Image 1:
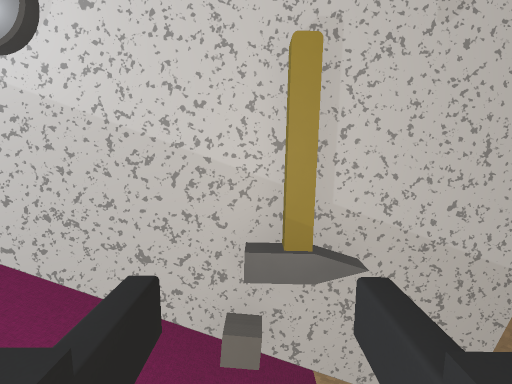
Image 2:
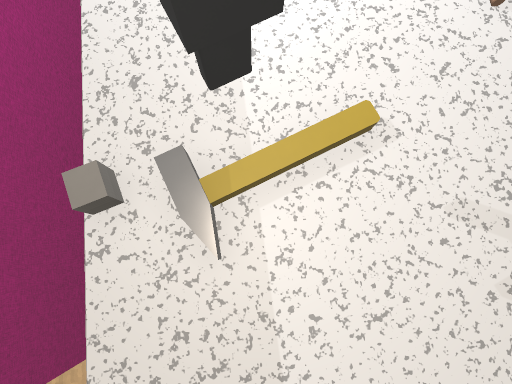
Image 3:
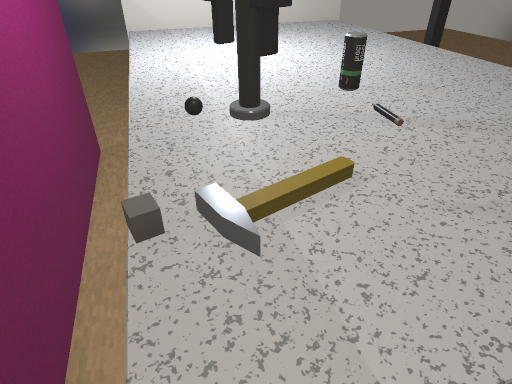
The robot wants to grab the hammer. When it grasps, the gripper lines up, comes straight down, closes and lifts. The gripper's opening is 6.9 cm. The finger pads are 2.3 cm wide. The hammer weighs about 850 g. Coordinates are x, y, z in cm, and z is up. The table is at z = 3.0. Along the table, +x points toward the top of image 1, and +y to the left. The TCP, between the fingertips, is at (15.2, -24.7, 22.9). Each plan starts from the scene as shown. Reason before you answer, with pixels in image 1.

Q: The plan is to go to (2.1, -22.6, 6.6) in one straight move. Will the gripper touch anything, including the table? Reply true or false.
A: Path of the gripper's tip: (257, 304) to (237, 336)
Height above the table: 19.9 cm to 3.6 cm
Nothing is in the way.
Answer: false

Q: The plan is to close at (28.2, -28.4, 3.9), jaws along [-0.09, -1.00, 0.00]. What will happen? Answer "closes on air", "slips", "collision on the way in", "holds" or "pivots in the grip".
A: Open fingertips: (260, 69) and (331, 76)
Their height above the table: 0.9 cm
Way in: clear.
The fingers overlap it by 1.5 cm from their tips.
Width at the pads: 3.0 cm
Once gripped, the pads press on it about 5° from head-on.
Weight: about 850 g
Center of mass: (293, 251), 17.9 cm horizontally from the middle of where it's gripped
That's more twist than the pads can resist.
Answer: pivots in the grip
